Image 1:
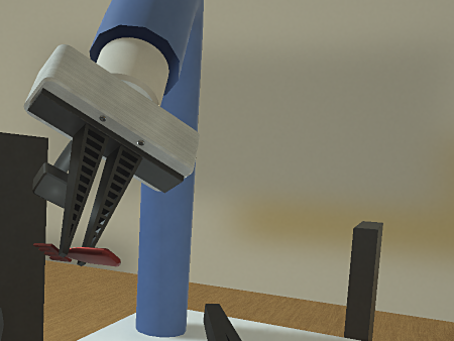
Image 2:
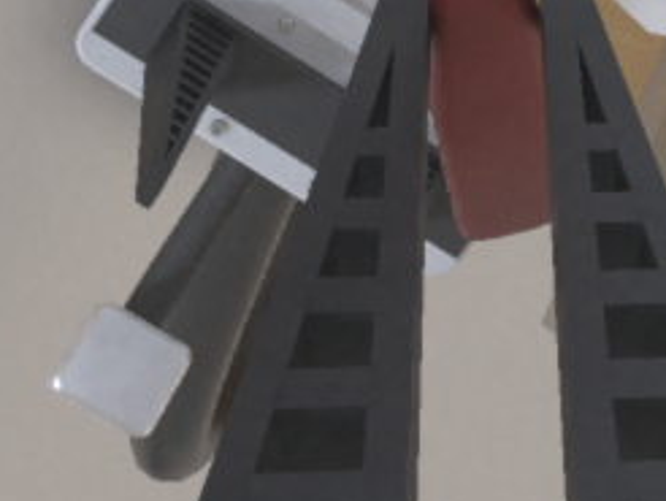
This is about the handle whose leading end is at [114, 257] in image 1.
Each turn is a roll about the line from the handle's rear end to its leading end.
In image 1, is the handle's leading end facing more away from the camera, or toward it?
toward

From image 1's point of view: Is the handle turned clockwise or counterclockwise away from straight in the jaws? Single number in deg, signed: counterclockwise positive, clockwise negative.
-12

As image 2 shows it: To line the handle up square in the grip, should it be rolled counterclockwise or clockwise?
clockwise
